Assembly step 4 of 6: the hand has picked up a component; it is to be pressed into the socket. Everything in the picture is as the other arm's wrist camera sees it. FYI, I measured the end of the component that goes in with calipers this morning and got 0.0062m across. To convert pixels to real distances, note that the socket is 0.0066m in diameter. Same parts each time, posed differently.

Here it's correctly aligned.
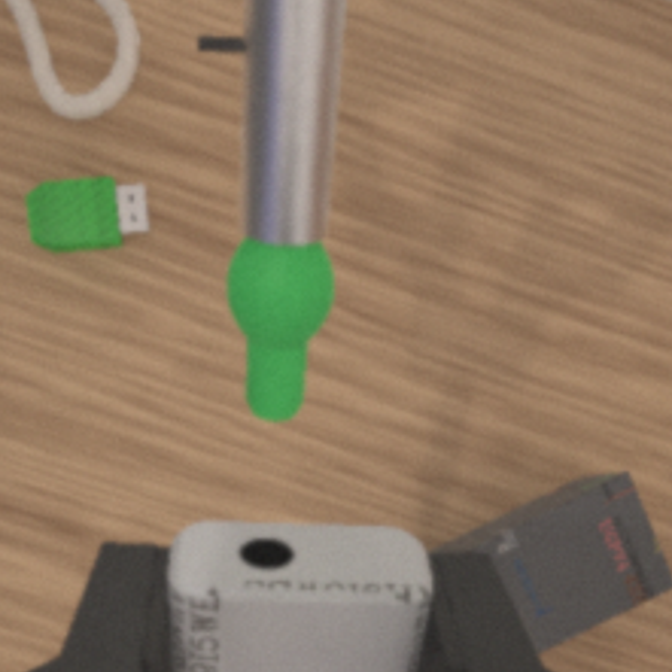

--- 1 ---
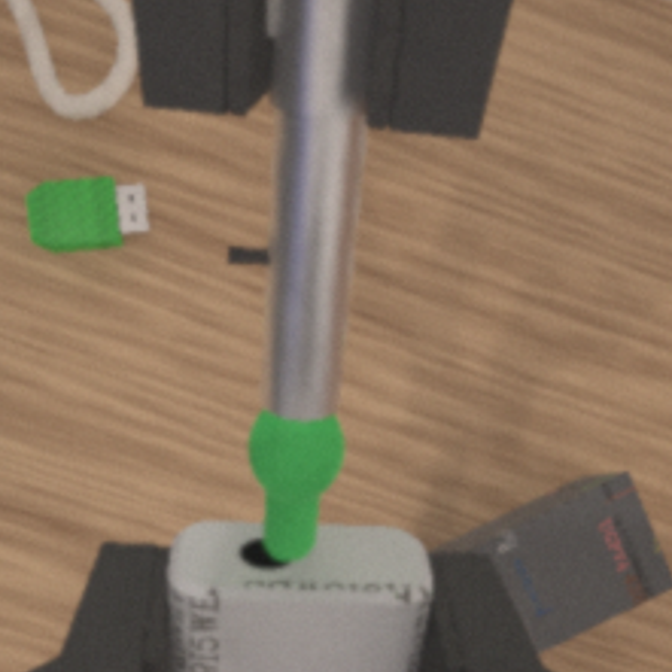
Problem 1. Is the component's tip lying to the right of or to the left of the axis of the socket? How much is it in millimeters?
right, 2.6 mm
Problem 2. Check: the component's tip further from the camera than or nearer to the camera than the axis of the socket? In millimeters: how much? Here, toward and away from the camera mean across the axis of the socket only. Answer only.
nearer, 0.6 mm
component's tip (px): x=288, y=549

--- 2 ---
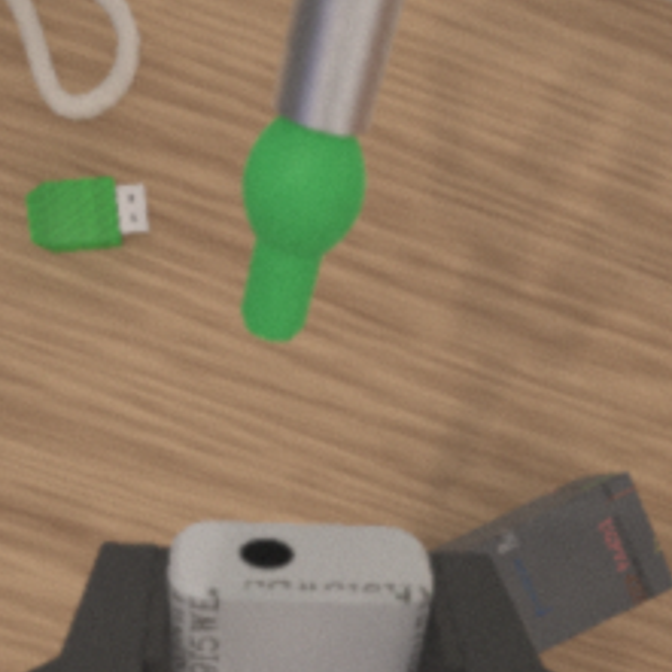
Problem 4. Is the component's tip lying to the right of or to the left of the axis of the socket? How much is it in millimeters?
left, 0.9 mm
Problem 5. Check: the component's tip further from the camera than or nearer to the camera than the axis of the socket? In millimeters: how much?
nearer, 5.6 mm
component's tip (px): x=269, y=330

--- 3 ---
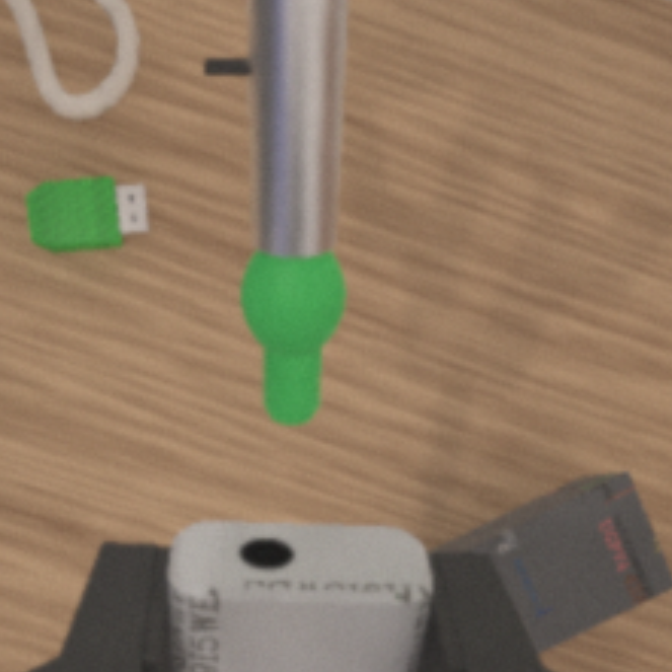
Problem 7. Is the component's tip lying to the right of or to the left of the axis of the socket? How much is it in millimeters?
right, 1.9 mm
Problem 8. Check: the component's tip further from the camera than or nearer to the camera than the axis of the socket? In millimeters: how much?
further, 2.5 mm
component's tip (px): x=291, y=414

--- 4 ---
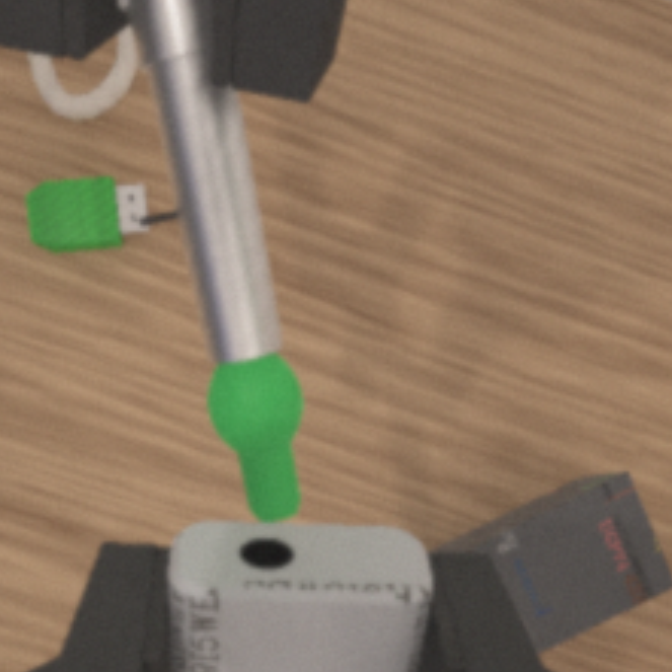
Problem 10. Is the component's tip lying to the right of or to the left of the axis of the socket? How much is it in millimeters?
right, 1.0 mm
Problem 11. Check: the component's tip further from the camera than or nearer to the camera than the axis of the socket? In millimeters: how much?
further, 1.1 mm
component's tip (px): x=277, y=515

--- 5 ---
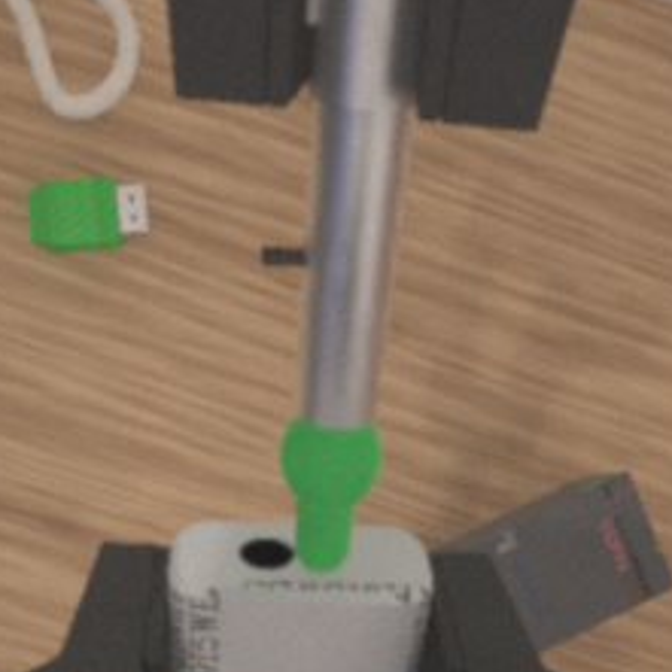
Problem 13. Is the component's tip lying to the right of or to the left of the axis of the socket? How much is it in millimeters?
right, 6.2 mm
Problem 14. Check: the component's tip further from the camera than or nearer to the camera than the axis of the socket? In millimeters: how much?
nearer, 4.8 mm
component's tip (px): x=320, y=560

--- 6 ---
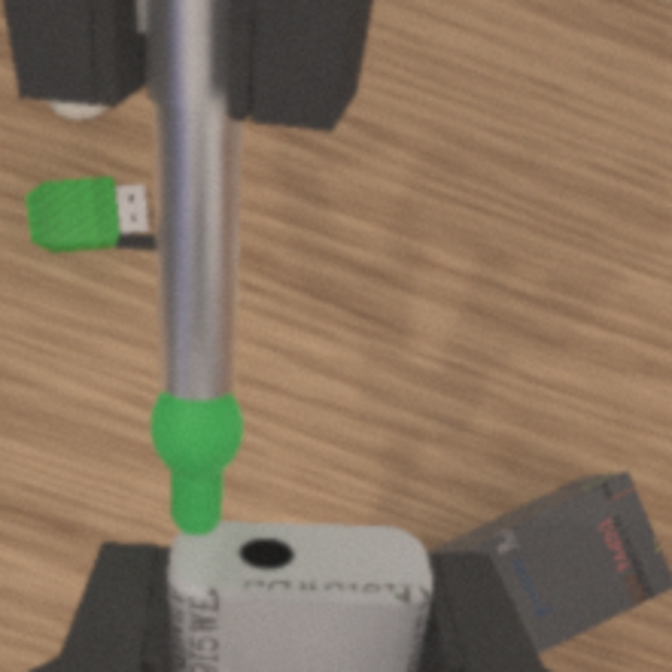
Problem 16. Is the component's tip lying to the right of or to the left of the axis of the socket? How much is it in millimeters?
left, 8.5 mm
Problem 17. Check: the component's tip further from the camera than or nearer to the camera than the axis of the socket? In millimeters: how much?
further, 5.4 mm
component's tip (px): x=196, y=524

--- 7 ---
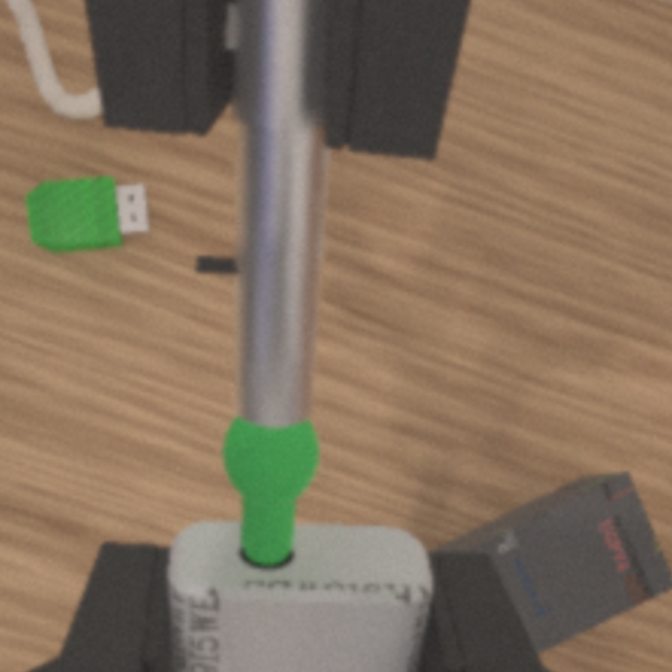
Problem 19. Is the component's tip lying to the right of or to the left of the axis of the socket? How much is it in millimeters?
0.0 mm
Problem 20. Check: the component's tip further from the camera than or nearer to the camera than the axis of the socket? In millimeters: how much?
further, 0.1 mm
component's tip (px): x=266, y=552
